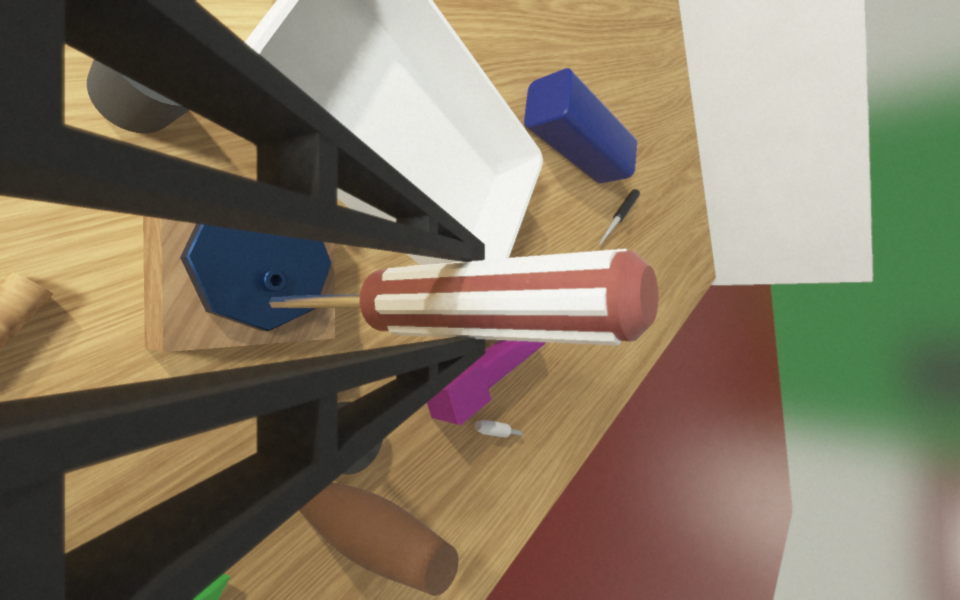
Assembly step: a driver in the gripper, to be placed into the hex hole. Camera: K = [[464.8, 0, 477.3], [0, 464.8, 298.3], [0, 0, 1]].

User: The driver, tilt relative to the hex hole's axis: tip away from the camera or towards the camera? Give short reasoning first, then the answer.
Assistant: Tip at x=274, y=302
50 mm back along its center line: x=369, y=300
If it were straight, that would be at x=354, y=302
The difference has a component of 14.9 px away from the camera
At about 3.07 px/mm, that's 14.9 / 3.07 = 4.9 mm
Its back end leans asin(4.9 / 50) = 6° that way, so its tip points towards the camera
So: towards
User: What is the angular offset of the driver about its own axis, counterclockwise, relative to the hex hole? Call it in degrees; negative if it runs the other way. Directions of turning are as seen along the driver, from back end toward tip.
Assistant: -1
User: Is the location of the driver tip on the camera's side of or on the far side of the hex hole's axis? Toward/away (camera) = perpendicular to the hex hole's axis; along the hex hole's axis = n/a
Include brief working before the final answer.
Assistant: Tip at x=274, y=302, hex hole at x=276, y=280
Gap along the axis ≈ 8.8 mm
Pushed straight in, it lands at x=263, y=302
Its miss has a component of 13.9 px towards the camera
Scale that way ≈ 2.75 px/mm
Offset = 13.9 / 2.75 = 5.1 mm
So: camera's side
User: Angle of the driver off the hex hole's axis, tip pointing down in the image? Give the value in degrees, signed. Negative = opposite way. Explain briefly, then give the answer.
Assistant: Tip at x=274, y=302
50 mm back along its center line: x=369, y=300
If it were straight, that would be at x=354, y=302
The difference has a component of 0.7 px up in the image
At about 3.58 px/mm, that's 0.7 / 3.58 = 0.2 mm
Its back end leans asin(0.2 / 50) = 0° that way
So: 0
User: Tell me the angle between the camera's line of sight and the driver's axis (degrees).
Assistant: 30°
